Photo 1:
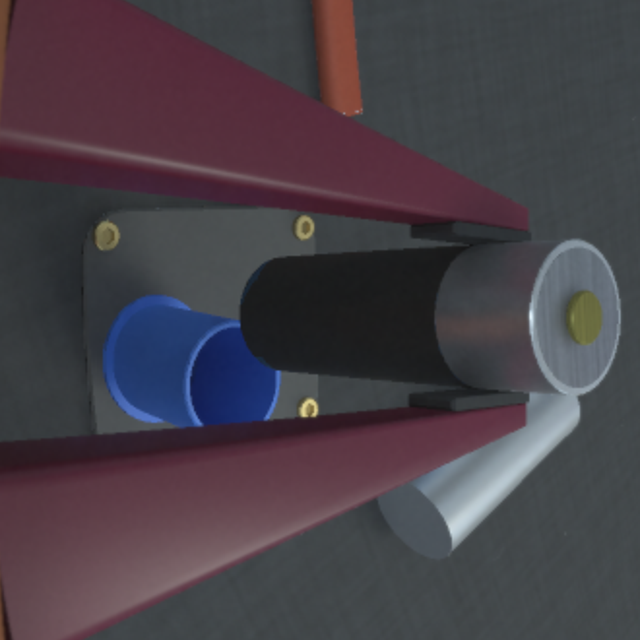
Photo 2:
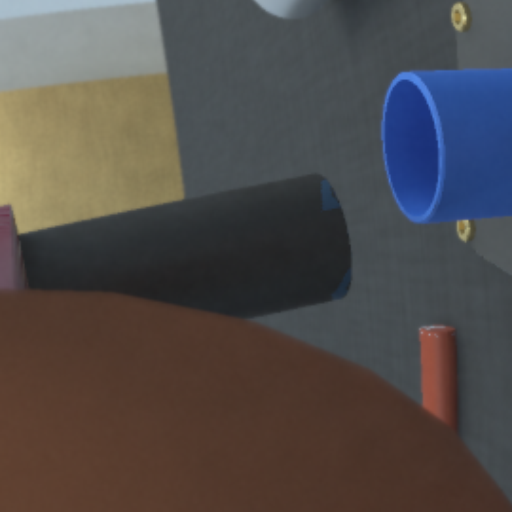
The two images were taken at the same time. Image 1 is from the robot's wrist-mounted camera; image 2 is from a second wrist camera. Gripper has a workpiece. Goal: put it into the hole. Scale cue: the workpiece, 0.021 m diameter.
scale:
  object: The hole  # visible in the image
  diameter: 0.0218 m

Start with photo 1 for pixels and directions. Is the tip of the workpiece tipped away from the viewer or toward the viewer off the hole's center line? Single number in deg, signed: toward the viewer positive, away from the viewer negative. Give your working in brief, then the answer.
Tip at (283, 314)
50 mm back along its center line: (472, 316)
If it were straight, that would be at (479, 346)
The difference has a component of 12.0 px toward the viewer
At about 4.27 px/mm, that's 12.0 / 4.27 = 2.8 mm
Its rear end leans asin(2.8 / 50) = 3° that way, so its tip points away from the viewer
Answer: -3
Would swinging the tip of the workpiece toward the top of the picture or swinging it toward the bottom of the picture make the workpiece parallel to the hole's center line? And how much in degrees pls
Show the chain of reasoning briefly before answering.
Tip at (283, 314)
50 mm back along its center line: (472, 316)
If it were straight, that would be at (479, 346)
The difference has a component of 26.5 px toward the top of the picture
At about 6.74 px/mm, that's 26.5 / 6.74 = 3.9 mm
Its rear end leans asin(3.9 / 50) = 4° that way, so its tip points toward the bottom of the picture
Answer: up, 4 deg
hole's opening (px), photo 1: (234, 382)
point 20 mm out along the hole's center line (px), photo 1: (292, 399)
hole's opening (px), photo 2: (409, 148)
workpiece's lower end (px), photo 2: (329, 235)
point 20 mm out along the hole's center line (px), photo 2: (292, 157)
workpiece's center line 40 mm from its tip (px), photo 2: (93, 285)
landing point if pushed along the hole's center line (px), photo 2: (401, 228)
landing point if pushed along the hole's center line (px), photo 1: (246, 307)
